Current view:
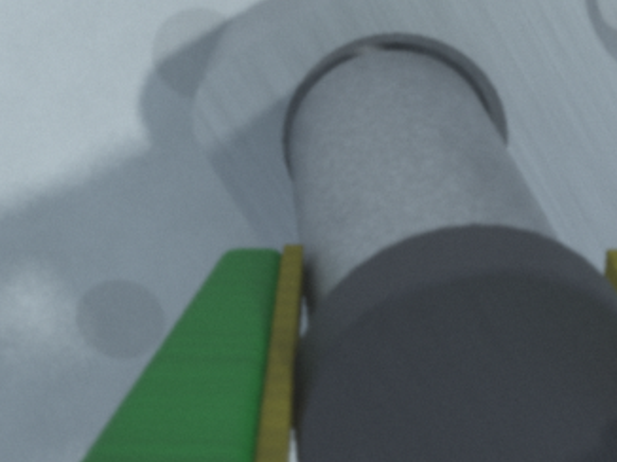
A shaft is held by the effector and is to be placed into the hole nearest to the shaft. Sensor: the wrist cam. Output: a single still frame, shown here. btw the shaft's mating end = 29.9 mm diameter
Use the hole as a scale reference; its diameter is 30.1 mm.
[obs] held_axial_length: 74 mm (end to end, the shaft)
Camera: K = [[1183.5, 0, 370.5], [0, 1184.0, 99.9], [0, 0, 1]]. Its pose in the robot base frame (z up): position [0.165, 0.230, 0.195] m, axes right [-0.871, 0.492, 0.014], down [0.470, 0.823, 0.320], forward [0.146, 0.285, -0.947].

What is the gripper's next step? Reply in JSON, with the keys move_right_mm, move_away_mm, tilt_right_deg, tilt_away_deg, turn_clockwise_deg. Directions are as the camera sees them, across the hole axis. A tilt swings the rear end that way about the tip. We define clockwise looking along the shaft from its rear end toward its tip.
{"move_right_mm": 1.0, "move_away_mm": 0.3, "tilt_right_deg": -5, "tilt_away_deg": -1, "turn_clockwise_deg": 0}
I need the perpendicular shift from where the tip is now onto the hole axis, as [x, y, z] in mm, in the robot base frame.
[-0.8, 0.7, 0.0]
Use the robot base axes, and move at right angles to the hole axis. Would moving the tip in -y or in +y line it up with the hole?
+y
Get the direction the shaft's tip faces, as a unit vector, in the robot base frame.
[0.07, -0.05, -1.00]
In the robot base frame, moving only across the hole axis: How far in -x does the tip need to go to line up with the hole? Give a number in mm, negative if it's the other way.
0.8
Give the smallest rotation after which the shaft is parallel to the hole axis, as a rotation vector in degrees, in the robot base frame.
[3, 4, 0]
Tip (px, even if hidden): [388, 143]
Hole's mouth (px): [395, 141]
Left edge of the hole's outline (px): [296, 150]
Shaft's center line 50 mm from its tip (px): [441, 307]
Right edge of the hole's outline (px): [494, 132]
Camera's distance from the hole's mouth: 17.9 cm
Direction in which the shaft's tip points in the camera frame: [-0.10, -0.33, 0.94]
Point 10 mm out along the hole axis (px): [397, 166]
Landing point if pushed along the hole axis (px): [388, 140]
